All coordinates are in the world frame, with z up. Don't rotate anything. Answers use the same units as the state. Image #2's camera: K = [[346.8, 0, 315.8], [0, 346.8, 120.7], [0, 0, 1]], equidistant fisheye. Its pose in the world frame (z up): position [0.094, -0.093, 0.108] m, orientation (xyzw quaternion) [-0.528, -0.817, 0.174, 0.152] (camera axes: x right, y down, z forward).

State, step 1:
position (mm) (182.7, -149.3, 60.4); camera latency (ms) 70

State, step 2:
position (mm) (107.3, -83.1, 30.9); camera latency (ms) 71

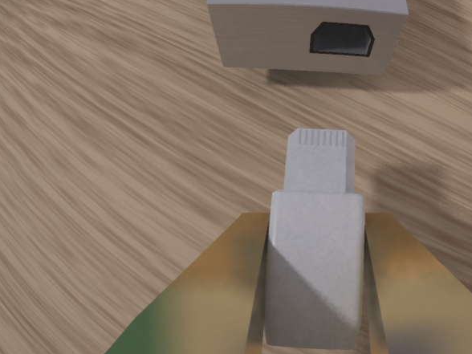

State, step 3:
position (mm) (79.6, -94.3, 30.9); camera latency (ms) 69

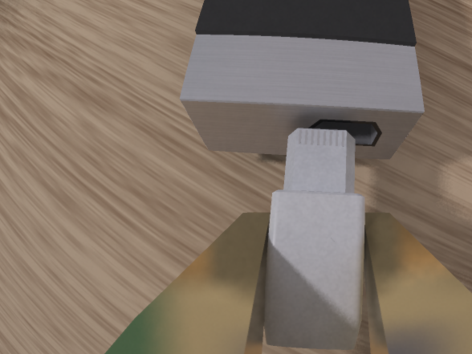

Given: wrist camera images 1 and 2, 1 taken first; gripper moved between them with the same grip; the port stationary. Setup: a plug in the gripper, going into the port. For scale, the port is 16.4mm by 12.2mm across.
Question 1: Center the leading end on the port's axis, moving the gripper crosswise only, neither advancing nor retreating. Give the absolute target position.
(77.5, -89.1, 29.2)
